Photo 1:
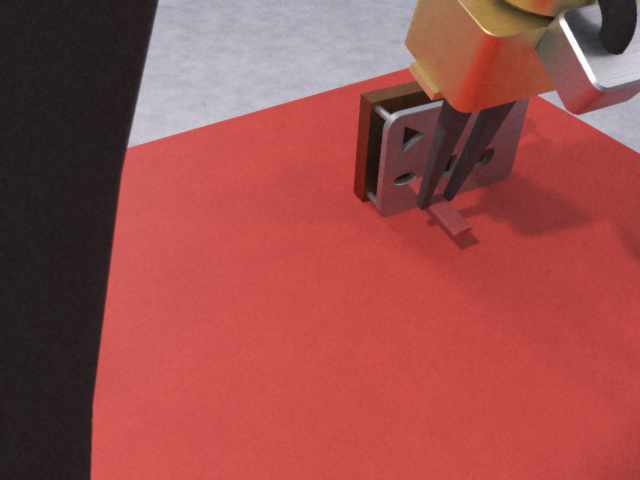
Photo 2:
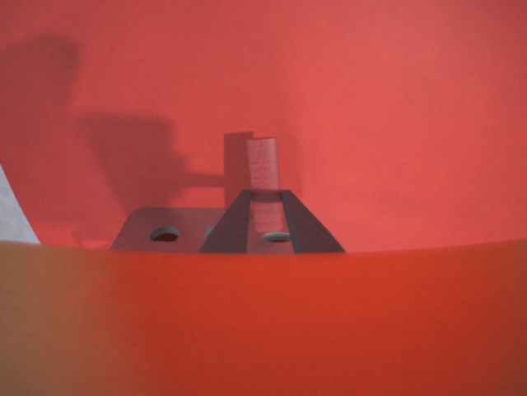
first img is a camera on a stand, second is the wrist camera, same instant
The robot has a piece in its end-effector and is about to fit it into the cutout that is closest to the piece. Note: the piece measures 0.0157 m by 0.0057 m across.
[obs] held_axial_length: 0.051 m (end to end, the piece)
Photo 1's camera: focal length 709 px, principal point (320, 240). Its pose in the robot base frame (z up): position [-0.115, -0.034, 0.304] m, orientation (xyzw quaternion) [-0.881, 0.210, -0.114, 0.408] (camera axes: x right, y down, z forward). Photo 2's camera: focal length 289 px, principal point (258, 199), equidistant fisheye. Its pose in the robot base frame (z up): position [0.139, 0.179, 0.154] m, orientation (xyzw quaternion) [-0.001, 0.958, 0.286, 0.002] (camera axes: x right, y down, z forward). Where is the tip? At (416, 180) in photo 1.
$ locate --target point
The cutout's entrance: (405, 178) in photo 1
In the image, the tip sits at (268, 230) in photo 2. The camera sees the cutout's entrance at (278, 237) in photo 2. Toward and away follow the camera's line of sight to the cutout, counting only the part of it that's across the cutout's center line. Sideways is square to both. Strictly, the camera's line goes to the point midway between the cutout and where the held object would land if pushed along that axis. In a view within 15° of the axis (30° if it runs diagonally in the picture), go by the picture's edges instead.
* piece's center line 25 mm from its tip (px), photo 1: (439, 205)
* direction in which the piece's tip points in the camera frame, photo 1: [-0.52, -0.69, 0.50]
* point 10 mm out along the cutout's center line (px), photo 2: (279, 223)
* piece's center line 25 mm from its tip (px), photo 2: (265, 187)
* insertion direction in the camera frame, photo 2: [0.00, 0.84, 0.55]
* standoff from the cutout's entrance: 5.4 mm
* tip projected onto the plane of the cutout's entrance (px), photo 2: (268, 237)
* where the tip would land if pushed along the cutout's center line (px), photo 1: (412, 176)

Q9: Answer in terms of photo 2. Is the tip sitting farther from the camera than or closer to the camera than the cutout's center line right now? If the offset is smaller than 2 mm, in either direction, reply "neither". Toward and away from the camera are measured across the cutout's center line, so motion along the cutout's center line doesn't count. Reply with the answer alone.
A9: neither

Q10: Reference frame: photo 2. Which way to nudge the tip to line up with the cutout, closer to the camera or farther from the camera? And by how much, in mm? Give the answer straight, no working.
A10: 0.4 mm farther

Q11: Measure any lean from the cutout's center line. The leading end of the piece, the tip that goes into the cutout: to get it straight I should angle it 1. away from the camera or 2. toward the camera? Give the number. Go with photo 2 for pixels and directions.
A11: 1

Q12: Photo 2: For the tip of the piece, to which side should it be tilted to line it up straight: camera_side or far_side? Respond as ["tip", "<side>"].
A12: ["tip", "far_side"]

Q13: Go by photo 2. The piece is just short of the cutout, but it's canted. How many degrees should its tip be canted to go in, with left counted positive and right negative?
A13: +6°

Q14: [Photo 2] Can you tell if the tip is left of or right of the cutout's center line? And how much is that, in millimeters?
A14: 5.6 mm left

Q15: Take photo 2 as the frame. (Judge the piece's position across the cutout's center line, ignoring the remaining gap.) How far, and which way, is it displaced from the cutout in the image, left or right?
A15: 5.6 mm left
